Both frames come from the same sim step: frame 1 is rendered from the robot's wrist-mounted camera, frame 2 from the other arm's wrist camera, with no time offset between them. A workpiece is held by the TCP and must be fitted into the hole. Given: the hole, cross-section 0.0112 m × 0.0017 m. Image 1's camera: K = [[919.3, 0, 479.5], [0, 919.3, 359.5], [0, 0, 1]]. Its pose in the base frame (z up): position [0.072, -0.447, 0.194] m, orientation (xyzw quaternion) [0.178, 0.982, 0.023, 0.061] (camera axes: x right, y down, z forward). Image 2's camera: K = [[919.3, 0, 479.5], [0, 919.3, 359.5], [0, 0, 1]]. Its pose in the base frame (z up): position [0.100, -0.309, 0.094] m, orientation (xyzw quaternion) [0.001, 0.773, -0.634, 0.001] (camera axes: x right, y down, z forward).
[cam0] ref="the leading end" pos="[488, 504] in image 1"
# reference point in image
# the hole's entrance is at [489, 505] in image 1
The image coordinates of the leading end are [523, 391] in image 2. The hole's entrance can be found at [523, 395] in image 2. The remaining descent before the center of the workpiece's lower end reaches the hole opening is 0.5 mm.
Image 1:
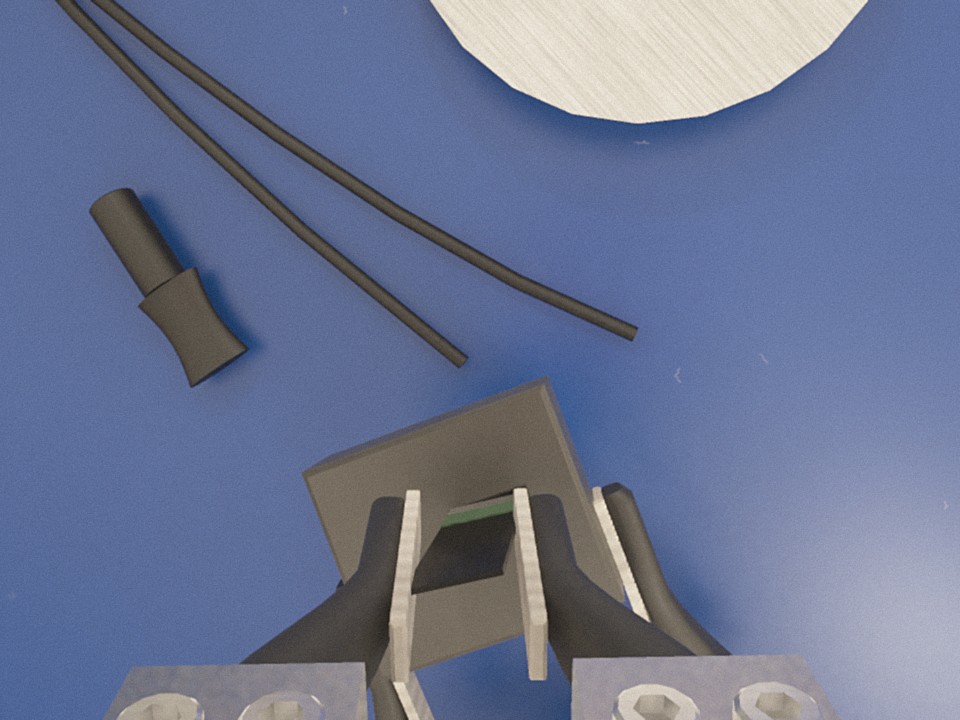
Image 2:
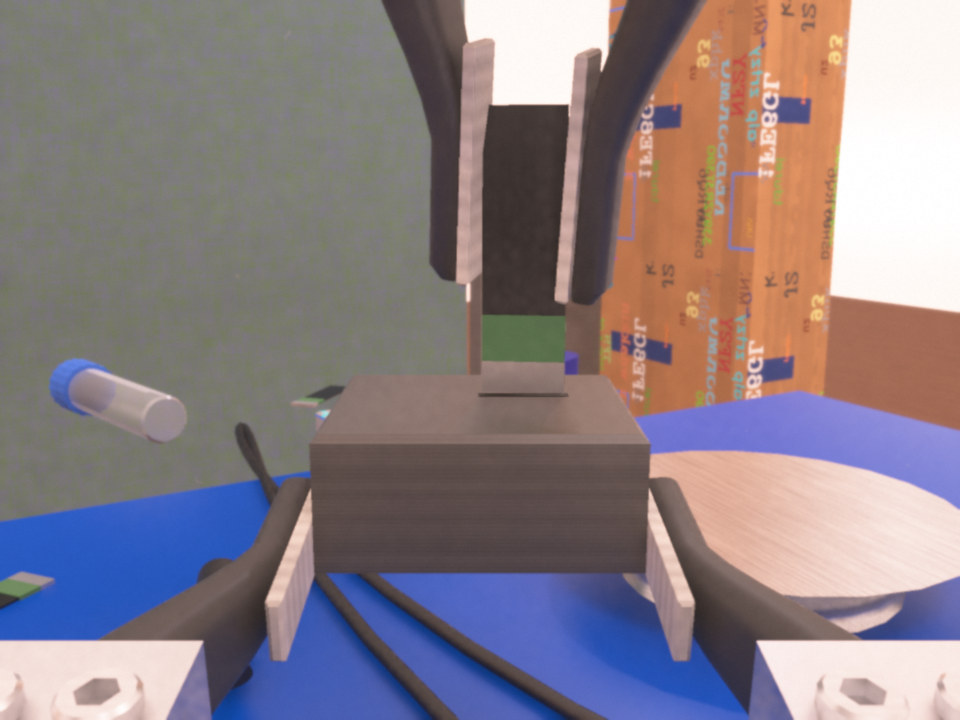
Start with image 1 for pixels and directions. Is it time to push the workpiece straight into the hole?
No. Turn the workpiece 6° anticlockwise, as seen from its rear end. Then guide it straight in.
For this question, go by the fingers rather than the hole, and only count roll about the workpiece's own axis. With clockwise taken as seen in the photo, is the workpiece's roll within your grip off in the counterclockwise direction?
Yes
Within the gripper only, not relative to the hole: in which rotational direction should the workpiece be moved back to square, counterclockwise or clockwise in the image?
Clockwise
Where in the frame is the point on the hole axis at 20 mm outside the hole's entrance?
[472, 542]
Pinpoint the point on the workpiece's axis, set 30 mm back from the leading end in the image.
[460, 565]
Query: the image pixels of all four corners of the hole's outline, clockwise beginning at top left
[450, 512], [524, 486], [528, 497], [454, 523]
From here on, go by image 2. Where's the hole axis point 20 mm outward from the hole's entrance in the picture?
[524, 240]
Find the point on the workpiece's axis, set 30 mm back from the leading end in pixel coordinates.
[525, 154]
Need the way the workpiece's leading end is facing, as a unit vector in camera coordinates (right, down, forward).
[0.00, 0.98, 0.20]
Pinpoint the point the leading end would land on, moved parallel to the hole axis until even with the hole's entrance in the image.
[523, 394]
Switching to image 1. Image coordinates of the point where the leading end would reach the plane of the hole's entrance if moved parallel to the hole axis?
[488, 503]
